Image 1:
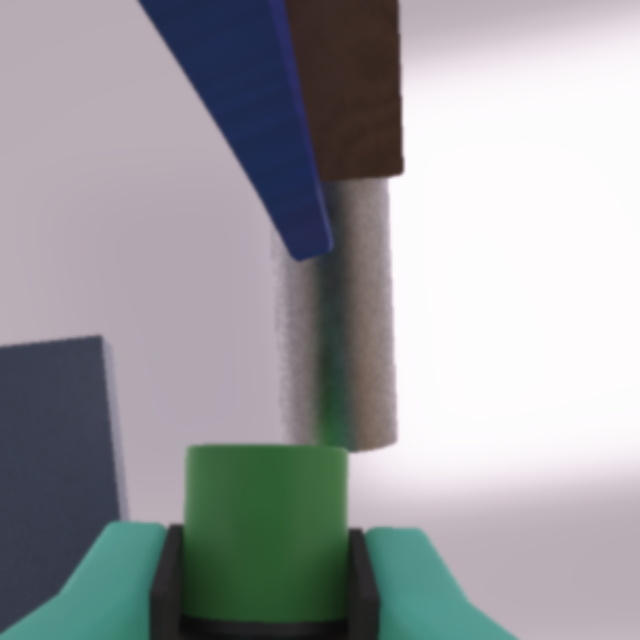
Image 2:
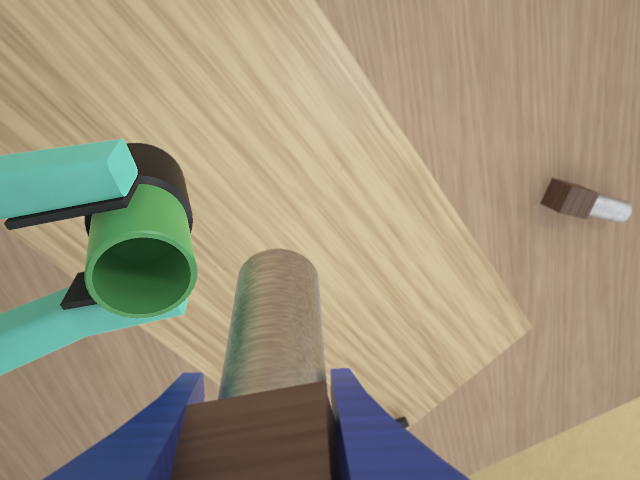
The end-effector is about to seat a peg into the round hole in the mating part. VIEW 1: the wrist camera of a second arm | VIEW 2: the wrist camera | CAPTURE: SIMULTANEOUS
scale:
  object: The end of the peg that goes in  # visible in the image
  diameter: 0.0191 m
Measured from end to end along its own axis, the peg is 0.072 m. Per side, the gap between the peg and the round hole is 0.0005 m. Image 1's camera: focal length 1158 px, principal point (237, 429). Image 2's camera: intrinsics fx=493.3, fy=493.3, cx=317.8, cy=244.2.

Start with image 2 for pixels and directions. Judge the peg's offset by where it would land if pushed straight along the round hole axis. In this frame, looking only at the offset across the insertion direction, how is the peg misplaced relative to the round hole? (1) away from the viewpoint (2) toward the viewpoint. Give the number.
1
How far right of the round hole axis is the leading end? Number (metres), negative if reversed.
0.0287
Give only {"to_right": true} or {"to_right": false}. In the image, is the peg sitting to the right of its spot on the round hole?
{"to_right": true}
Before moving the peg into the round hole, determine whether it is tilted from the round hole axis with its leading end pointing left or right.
right
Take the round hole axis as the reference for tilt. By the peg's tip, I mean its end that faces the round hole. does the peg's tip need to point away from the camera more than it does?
no
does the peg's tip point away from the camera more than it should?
yes
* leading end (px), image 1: (340, 441)
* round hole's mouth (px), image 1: (267, 448)
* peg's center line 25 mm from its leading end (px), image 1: (333, 289)
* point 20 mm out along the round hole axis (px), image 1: (269, 308)
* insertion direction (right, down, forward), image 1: [-0.02, 1.00, -0.07]
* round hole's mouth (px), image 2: (143, 277)
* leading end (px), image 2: (278, 282)
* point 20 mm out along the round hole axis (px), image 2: (145, 339)
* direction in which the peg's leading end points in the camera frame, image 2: [-0.04, -0.52, 0.85]
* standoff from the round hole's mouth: 0.0027 m
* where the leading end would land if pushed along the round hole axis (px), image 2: (275, 276)
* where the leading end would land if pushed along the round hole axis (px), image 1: (340, 457)
